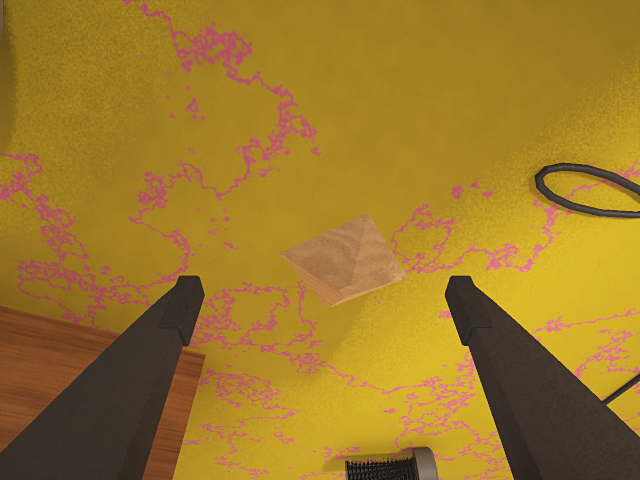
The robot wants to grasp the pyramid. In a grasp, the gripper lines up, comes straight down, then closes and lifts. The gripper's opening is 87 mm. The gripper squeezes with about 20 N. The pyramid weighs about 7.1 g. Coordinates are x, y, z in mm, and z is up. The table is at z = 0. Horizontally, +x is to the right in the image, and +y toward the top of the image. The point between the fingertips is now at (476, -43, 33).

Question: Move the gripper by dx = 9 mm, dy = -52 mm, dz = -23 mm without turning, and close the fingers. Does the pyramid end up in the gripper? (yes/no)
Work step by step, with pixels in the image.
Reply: Open fingertips: (254, 323) and (429, 323)
Their height above the table: 9 mm
Way in: clear.
Between the pads: nothing. They close 7 mm short of it.
Answer: no

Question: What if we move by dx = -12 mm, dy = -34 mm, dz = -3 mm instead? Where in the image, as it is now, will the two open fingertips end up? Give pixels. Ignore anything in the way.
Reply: (192, 336) and (397, 335)

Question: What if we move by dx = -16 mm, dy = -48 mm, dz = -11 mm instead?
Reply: (194, 340) and (382, 340)

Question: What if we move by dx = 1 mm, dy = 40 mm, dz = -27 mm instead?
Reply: (200, 147) and (452, 148)

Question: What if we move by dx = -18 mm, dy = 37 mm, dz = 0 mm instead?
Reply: (114, 198) and (412, 199)

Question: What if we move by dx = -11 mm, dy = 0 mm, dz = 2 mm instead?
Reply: (170, 289) and (417, 289)

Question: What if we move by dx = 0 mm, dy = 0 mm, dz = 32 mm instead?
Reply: (175, 366) and (476, 365)
